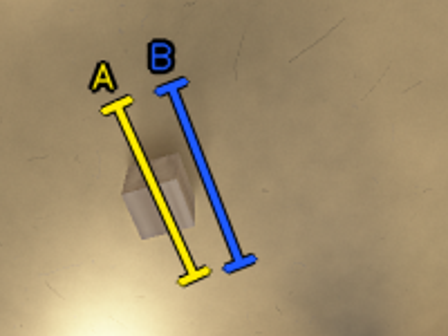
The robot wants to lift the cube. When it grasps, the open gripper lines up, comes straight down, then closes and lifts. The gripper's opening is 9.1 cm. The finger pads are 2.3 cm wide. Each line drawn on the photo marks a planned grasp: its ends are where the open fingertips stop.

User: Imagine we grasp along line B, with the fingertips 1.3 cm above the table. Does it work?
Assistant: No.
